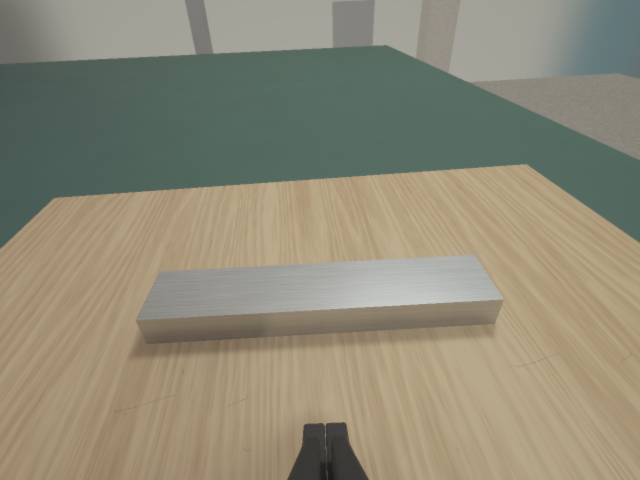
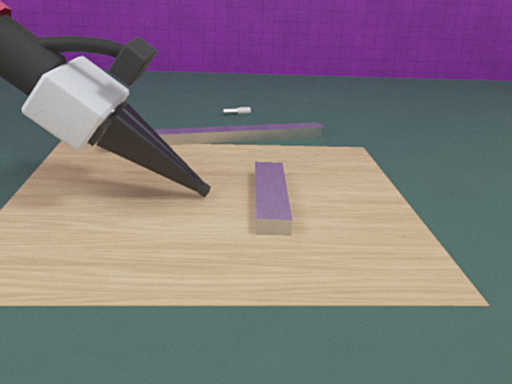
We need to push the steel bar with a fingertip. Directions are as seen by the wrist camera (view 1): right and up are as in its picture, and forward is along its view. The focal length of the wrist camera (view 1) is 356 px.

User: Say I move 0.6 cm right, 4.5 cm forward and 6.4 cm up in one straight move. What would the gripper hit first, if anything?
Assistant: Nothing

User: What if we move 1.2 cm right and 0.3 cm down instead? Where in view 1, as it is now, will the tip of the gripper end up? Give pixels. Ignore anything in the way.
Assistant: (364, 445)
